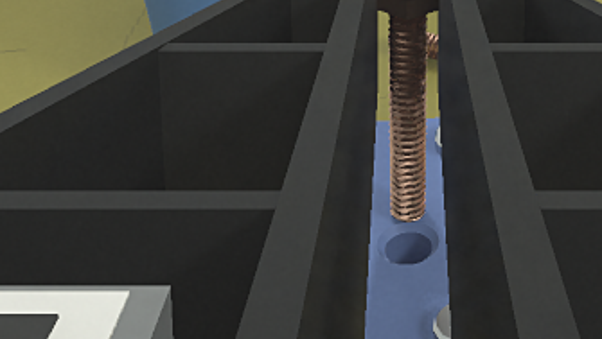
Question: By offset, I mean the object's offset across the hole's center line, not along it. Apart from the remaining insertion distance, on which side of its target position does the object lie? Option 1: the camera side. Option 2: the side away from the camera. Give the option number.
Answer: 2
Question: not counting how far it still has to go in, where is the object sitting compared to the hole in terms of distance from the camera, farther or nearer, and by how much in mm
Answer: farther, 4.7 mm
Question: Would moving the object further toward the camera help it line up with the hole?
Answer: Yes
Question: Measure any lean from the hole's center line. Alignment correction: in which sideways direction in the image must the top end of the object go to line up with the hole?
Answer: Left
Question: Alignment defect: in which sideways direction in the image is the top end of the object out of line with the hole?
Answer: Right
